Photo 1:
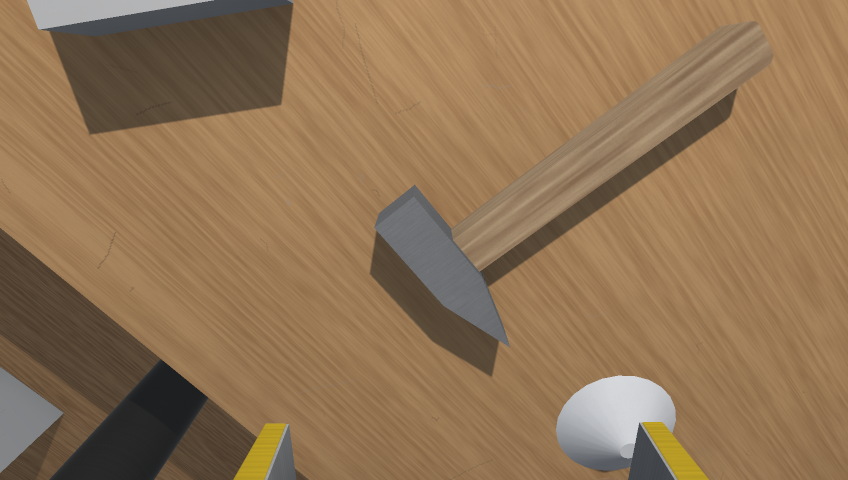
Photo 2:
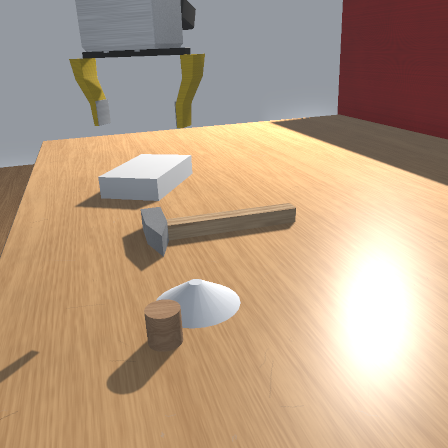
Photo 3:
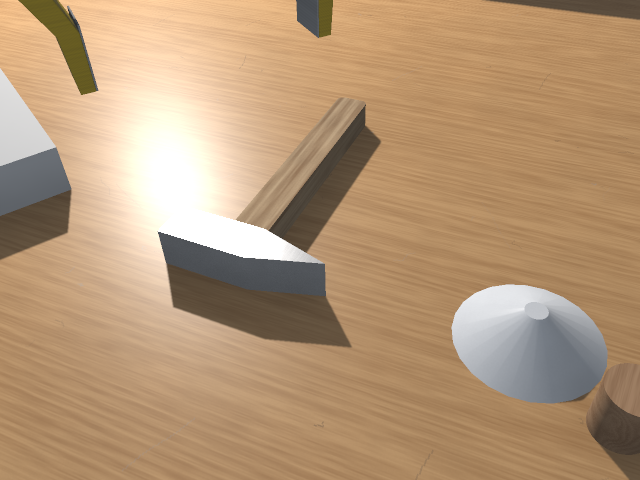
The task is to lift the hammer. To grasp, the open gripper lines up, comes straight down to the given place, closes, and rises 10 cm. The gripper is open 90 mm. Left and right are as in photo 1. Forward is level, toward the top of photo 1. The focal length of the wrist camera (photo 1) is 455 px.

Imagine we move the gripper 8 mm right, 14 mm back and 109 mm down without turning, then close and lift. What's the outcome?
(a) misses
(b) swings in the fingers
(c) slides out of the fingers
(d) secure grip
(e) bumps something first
d
